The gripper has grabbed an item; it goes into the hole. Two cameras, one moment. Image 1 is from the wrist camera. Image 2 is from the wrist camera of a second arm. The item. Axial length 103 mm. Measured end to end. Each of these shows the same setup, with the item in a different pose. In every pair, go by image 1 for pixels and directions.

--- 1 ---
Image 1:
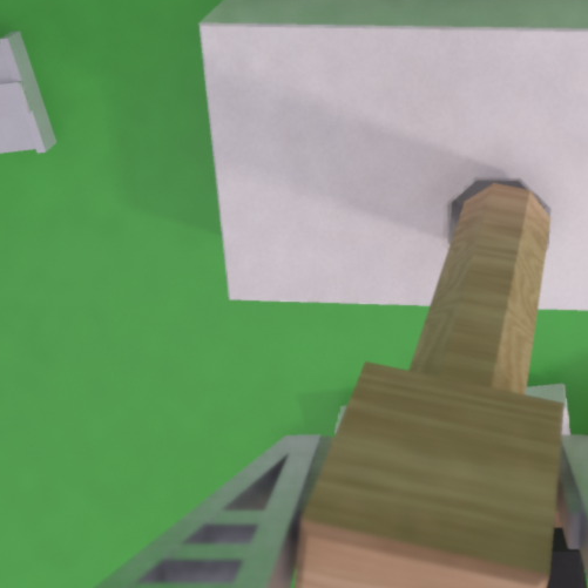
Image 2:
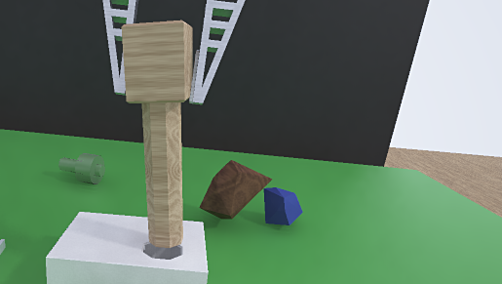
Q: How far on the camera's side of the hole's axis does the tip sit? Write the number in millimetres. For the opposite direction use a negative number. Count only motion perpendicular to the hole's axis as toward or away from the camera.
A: +2.3
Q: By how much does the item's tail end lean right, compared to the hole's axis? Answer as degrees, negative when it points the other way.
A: -6
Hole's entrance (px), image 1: (496, 227)
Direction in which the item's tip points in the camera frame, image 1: [0.16, -0.46, 0.88]

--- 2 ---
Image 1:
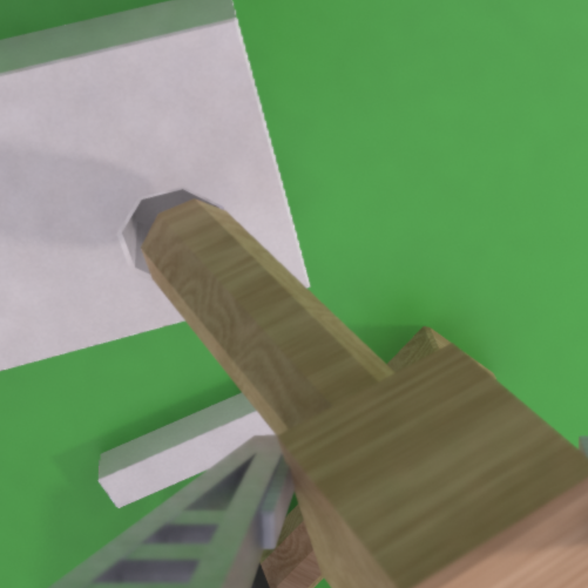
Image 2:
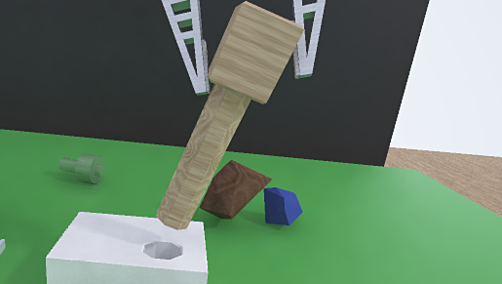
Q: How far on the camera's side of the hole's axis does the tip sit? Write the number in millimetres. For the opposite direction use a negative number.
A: +5.9
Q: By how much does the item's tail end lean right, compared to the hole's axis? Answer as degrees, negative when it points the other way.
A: +19
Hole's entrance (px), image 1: (177, 239)
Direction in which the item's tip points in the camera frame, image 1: [-0.54, -0.40, 0.74]

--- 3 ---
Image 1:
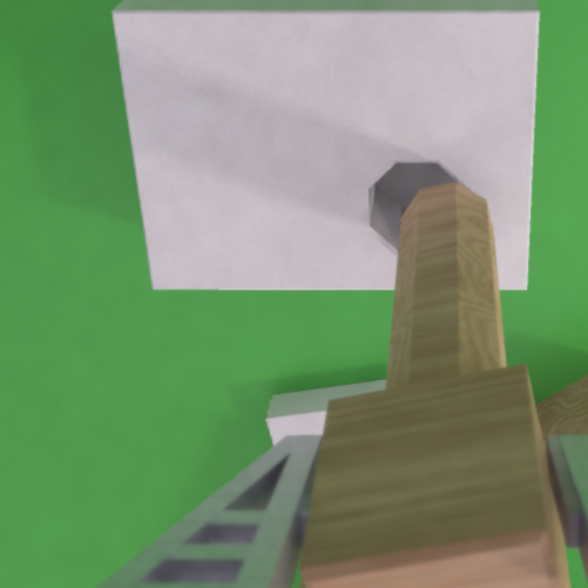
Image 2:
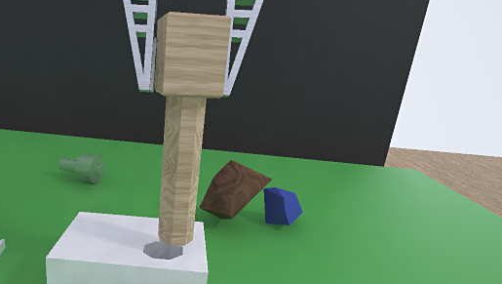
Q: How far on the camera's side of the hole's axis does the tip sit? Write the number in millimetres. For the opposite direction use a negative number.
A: +0.2
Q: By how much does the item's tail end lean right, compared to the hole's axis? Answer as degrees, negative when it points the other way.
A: 0
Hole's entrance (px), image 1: (417, 209)
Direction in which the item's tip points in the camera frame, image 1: [0.01, -0.46, 0.89]

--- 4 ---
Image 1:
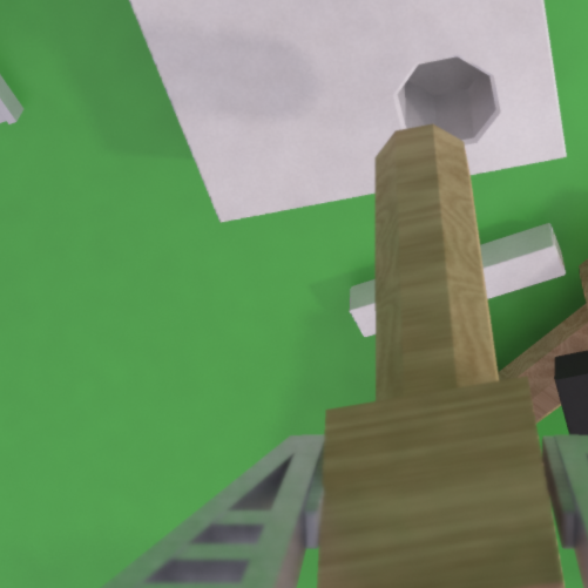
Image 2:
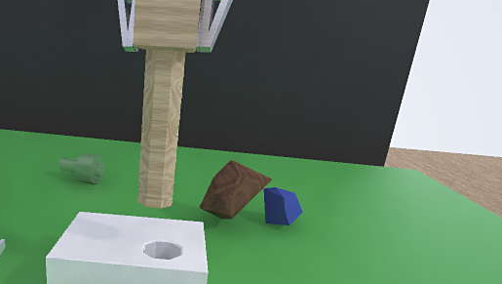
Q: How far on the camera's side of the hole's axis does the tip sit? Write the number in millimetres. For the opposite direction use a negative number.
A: +1.3
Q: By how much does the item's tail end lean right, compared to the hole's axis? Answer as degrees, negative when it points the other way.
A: +1
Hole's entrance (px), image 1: (447, 104)
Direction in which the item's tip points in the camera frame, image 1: [-0.05, -0.61, 0.79]

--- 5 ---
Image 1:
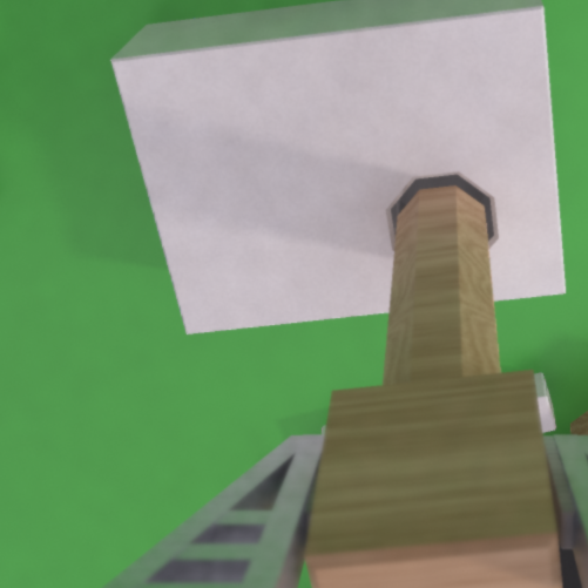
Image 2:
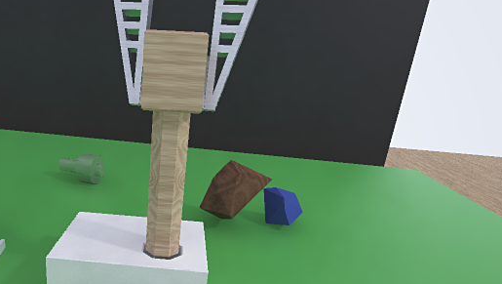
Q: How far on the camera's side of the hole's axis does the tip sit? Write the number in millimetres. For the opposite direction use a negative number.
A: -0.4
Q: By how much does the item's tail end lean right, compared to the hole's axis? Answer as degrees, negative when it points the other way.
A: 0
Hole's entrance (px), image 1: (442, 224)
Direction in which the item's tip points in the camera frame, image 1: [0.00, -0.45, 0.89]
